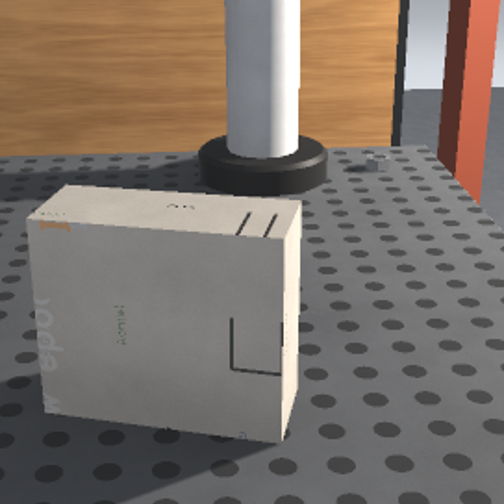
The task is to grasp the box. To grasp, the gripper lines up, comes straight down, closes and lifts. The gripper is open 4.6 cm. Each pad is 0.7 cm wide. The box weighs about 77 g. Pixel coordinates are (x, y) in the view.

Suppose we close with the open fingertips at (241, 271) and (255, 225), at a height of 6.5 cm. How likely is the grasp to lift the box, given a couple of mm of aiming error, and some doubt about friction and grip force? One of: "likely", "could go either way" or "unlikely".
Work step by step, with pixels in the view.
Way in: a finger hits the box at (248, 225).
Answer: unlikely
